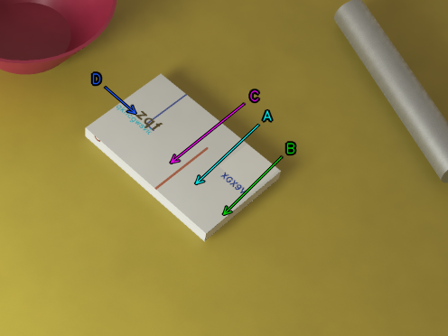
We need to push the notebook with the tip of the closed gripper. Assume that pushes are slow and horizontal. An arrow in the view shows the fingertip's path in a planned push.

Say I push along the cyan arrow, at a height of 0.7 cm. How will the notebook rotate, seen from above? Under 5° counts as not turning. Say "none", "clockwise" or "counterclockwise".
clockwise
